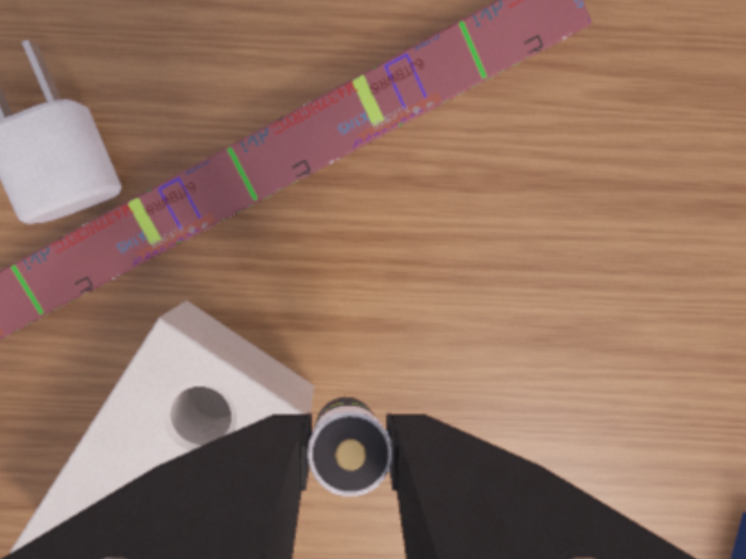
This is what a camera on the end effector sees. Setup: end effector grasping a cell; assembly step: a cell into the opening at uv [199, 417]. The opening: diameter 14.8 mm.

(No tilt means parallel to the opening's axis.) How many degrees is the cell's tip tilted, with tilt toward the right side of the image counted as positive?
3°

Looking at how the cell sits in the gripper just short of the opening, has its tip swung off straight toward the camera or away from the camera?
Its tip has swung 11° away from the camera.

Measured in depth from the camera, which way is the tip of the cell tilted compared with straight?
Away from the camera

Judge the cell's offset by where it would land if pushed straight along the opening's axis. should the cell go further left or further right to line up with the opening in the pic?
further left

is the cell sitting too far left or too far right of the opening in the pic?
too far right
